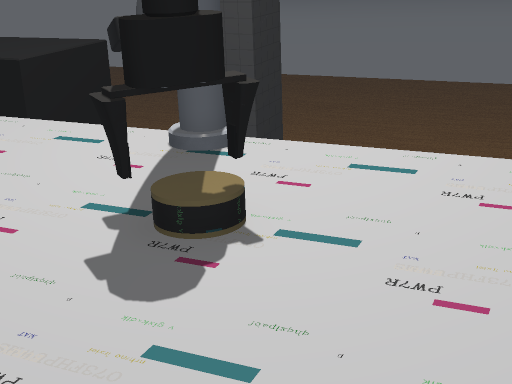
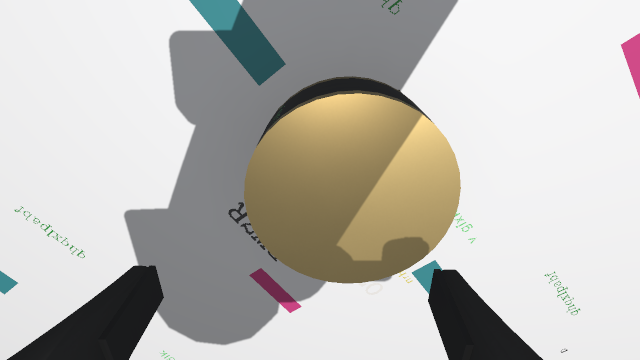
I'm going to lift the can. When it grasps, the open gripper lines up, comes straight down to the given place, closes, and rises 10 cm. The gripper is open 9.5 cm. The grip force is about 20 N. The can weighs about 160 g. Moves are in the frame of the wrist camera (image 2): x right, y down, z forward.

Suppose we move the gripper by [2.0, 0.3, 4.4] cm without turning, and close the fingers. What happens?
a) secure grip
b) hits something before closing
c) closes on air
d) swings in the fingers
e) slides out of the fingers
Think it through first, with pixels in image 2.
Open fingertips: [244, 259] and [442, 261]
Their height above the table: 2.2 cm
Way in: clear.
The fingers overlap it by 1.3 cm from their tips.
They meet a corner or a slope.
That's too steep for friction to hold.
Answer: e

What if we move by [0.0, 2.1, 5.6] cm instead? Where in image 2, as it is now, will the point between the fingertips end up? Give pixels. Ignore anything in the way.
[302, 291]

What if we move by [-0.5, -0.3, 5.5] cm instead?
[293, 244]

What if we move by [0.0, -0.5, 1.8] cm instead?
[298, 255]
